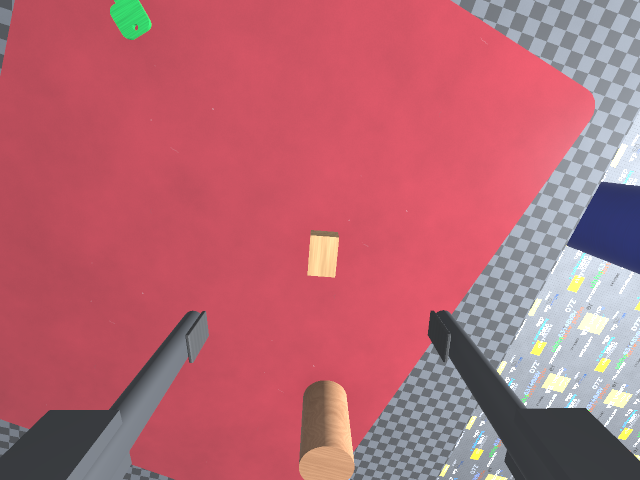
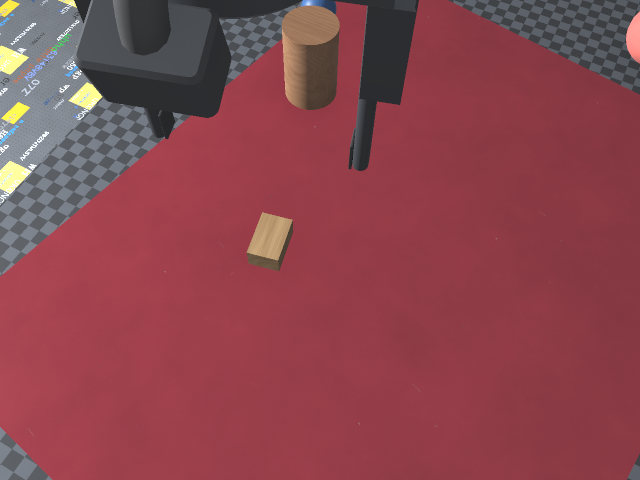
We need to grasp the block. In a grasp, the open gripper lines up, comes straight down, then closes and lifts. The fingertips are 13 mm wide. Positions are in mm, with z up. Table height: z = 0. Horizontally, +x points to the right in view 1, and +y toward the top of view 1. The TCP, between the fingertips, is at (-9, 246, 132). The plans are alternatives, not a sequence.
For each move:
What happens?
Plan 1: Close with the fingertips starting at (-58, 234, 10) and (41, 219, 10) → It's held firmly, and lifts cleanly.
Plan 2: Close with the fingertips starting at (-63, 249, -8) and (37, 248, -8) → A finger hits the table on the way in.
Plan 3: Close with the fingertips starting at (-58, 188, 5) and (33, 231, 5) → A finger catches its edge, and pushes it aside.
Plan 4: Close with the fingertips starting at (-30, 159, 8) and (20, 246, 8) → A finger catches its edge, and pushes it aside.
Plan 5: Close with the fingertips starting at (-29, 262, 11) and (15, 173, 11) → It slips out as the fingers close.
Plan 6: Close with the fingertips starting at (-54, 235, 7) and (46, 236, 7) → It's held firmly, and lifts cleanly.
